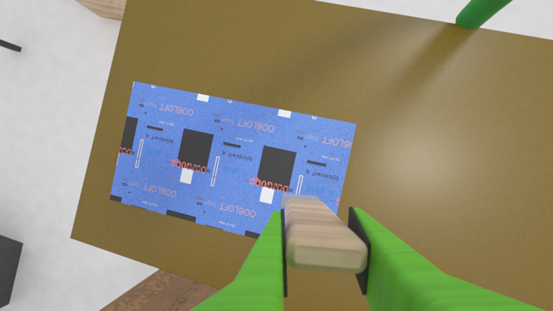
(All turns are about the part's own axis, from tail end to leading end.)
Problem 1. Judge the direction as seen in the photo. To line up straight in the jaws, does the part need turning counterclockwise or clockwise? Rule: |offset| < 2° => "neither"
Counterclockwise
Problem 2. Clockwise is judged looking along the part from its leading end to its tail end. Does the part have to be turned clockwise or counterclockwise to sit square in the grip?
Clockwise
